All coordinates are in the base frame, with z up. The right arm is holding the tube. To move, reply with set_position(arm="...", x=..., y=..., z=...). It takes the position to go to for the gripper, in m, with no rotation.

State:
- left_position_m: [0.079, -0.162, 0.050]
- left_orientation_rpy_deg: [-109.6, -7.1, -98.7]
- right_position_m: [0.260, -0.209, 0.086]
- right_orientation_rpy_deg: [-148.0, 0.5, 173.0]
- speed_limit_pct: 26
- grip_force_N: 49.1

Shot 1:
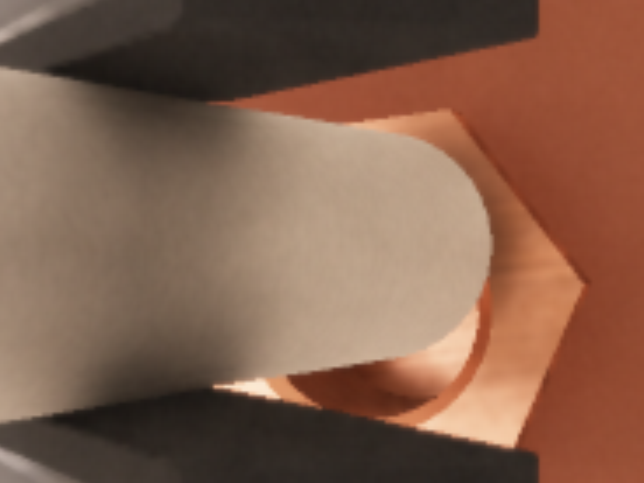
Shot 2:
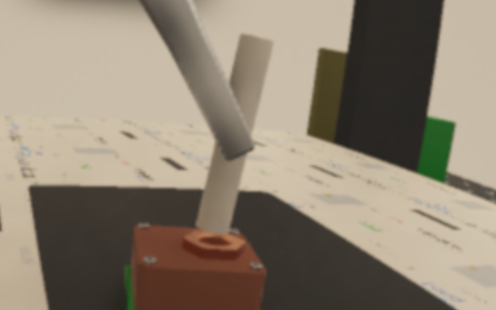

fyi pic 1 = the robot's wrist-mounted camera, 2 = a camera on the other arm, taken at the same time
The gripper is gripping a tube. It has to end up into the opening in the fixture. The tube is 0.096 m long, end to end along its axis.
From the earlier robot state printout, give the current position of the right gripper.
[0.260, -0.209, 0.086]

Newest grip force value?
49.1 N
